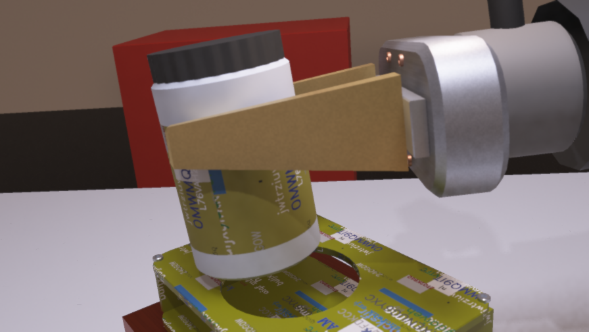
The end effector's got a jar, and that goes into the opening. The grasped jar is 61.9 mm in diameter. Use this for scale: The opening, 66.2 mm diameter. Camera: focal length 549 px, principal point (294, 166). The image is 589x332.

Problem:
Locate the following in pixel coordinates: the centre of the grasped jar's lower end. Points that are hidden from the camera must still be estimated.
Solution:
(258, 250)

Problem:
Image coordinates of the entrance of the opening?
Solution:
(289, 277)

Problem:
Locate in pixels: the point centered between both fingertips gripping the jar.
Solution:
(186, 132)

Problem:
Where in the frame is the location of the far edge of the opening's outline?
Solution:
(285, 245)

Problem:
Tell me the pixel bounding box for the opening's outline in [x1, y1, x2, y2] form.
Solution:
[220, 245, 359, 318]

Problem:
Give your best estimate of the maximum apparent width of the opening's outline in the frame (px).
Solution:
140 px

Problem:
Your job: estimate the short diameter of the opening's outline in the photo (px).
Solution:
72 px

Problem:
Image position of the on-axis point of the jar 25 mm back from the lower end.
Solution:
(248, 203)

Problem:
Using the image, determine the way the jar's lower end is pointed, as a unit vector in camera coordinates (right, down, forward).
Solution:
[0.18, 0.95, 0.27]

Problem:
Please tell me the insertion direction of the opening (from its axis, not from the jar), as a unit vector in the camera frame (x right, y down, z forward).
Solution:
[0.08, 0.94, 0.32]

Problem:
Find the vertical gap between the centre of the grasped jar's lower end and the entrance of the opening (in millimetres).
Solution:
9.6 mm

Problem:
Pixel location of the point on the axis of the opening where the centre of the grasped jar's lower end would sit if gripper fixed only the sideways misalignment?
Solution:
(288, 259)

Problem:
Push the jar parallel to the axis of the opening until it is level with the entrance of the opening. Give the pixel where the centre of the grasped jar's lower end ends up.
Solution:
(260, 267)

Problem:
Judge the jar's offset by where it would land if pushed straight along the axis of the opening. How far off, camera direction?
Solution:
12.2 mm too far from the camera.

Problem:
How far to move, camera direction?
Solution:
12.2 mm toward the camera.

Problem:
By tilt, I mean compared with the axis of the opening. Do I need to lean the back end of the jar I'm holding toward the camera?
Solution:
Yes.

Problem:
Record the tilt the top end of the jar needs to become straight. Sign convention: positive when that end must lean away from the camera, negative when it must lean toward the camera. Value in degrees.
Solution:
-3°
